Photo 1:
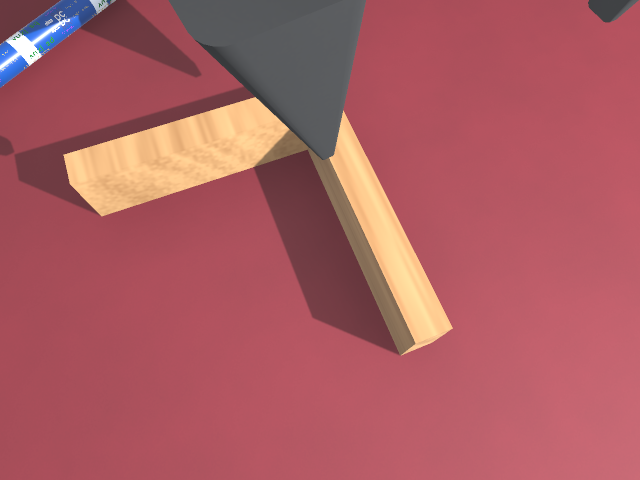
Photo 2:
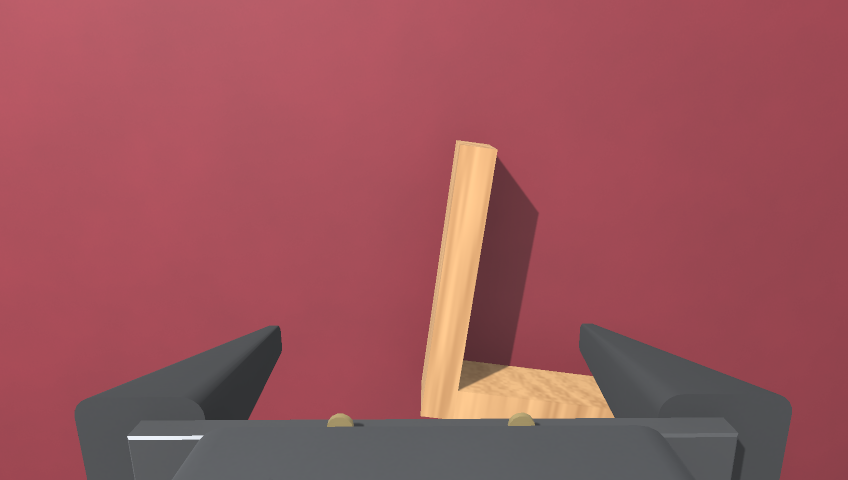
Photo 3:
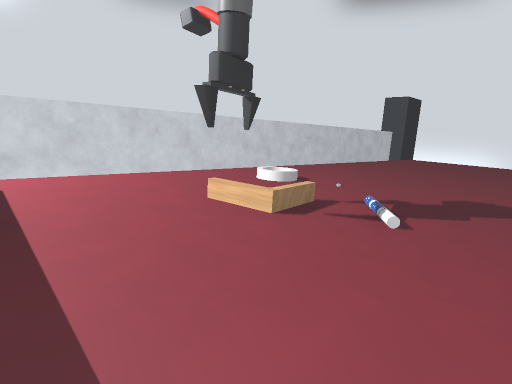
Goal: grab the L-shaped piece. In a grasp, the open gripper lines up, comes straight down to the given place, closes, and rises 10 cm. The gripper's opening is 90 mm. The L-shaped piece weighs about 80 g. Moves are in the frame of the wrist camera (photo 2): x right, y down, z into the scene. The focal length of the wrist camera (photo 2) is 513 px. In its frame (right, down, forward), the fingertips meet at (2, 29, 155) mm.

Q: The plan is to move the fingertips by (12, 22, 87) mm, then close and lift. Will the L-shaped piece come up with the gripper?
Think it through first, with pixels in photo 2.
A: Open fingertips: (358, 348) and (549, 347)
Their height above the table: 37 mm
Way in: clear.
Between the pads: nothing. They close 4 mm short of it.
Answer: No.
